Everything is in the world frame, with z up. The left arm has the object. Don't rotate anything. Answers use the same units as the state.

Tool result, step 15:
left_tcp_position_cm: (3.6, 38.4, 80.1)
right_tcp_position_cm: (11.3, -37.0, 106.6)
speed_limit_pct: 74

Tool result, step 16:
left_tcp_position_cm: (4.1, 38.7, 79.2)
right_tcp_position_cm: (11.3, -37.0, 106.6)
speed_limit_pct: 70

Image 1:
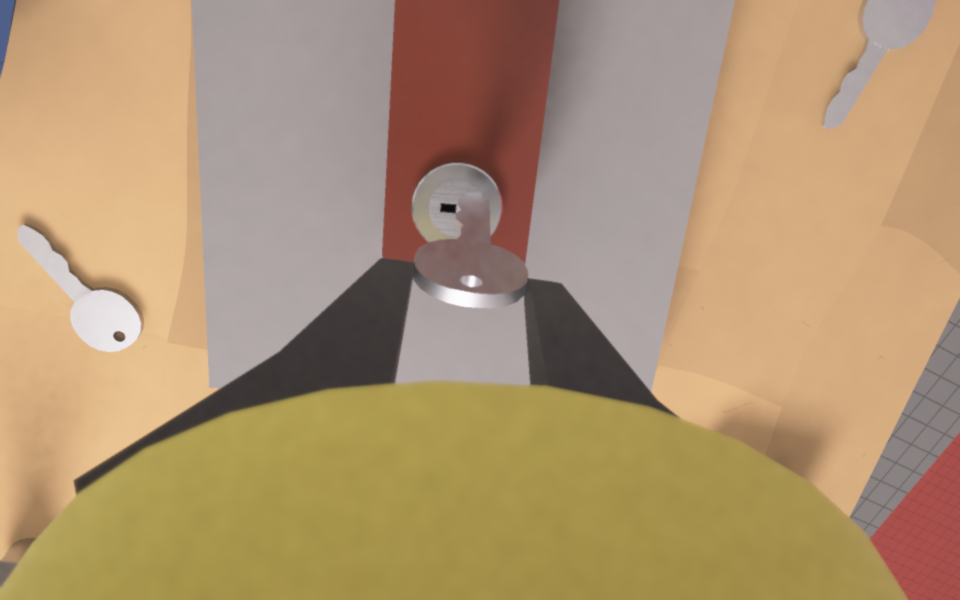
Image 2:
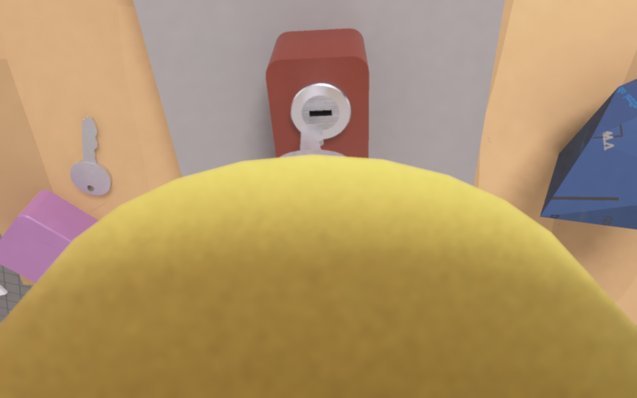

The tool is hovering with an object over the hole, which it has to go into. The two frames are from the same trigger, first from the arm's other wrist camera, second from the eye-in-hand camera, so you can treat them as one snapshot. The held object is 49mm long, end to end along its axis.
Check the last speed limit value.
70%
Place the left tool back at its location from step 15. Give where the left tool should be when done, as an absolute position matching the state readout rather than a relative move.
(3.6, 38.4, 80.1)
